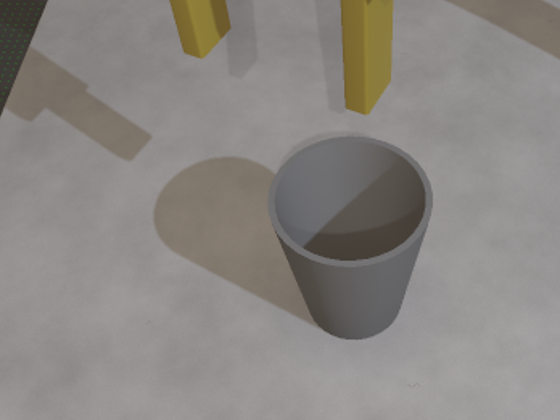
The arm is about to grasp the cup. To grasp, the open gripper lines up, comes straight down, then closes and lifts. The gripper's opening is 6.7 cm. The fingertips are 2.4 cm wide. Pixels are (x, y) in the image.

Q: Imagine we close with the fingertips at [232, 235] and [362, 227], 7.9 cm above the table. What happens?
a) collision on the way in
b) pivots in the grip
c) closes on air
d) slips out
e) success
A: e
